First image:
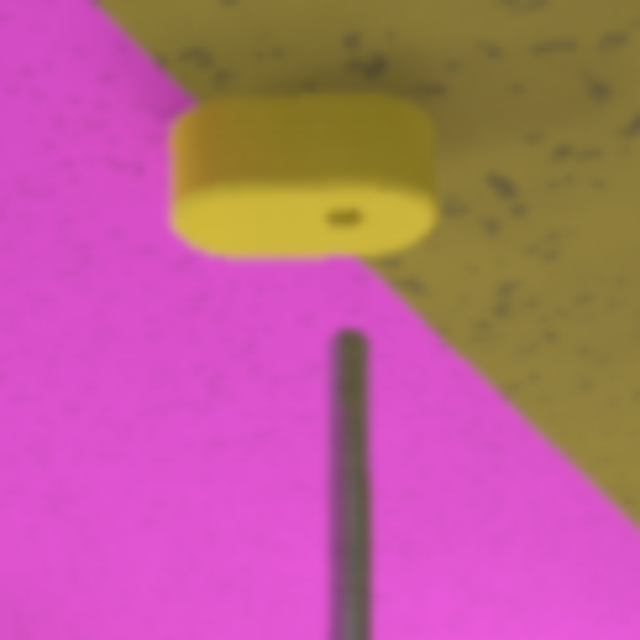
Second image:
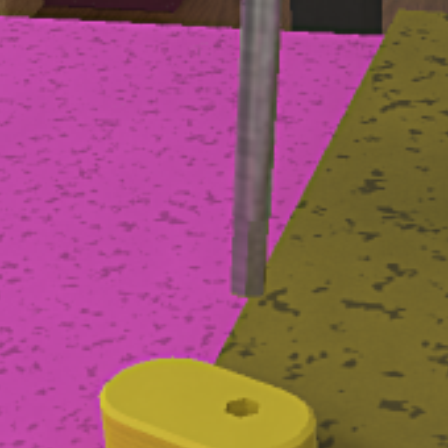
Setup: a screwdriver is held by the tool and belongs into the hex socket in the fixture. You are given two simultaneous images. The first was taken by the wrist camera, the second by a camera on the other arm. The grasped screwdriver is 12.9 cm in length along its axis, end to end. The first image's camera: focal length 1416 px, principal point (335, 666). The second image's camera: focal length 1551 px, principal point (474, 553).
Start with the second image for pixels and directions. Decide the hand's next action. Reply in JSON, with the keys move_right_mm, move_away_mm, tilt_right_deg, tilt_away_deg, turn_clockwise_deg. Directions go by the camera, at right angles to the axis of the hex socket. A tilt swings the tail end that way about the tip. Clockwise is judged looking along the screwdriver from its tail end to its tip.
{"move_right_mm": -1.6, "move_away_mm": -2.1, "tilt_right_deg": -6, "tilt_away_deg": -10, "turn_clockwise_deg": 0}
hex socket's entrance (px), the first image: (345, 218)
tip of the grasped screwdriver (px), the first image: (348, 337)
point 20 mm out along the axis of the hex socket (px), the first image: (350, 383)
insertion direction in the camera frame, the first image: [-0.03, -0.99, 0.15]
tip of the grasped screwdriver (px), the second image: (247, 293)
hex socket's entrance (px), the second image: (242, 407)
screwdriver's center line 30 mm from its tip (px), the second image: (259, 50)
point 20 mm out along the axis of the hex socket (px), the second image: (233, 269)
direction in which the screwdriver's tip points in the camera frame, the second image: [-0.11, 0.90, 0.43]
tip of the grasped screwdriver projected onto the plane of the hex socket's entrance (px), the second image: (254, 398)
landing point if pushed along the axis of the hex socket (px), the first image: (344, 207)
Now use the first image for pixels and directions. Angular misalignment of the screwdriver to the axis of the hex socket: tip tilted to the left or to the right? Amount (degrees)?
right, 1°
